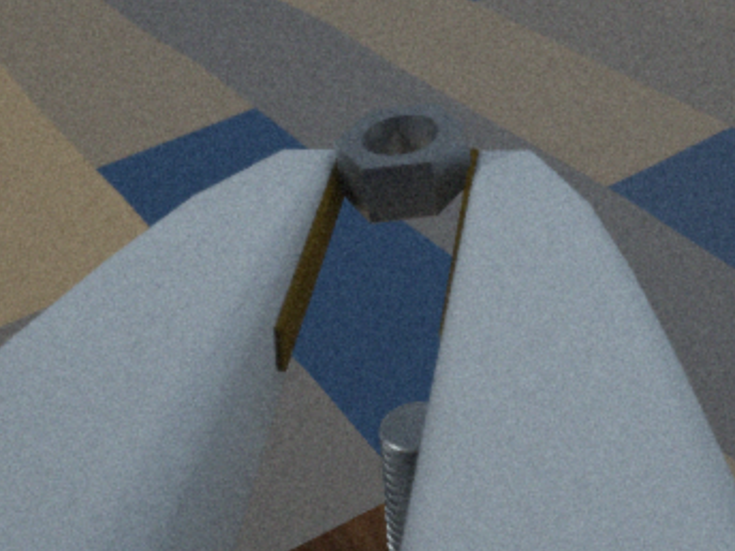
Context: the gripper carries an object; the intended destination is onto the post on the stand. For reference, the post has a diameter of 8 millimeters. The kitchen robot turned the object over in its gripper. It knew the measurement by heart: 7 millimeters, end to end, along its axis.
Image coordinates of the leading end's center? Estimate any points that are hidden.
[407, 188]
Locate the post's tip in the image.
[413, 424]
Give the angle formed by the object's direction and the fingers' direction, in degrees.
89.1°
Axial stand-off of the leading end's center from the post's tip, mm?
26.3 mm
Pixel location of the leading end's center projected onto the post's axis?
[399, 219]
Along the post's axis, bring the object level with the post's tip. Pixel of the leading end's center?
[421, 386]
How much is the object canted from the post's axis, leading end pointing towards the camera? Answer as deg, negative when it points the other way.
0.0
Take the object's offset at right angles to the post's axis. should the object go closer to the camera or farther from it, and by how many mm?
closer to the camera, 6.0 mm
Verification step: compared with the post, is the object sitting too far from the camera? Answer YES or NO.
YES
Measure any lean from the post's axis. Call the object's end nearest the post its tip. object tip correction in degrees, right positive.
-3.2
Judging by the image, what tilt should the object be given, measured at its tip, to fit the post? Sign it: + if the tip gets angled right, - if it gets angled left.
-3.2°
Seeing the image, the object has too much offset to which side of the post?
The right
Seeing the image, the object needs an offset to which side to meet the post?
The left
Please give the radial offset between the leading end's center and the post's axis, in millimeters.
6.1 mm
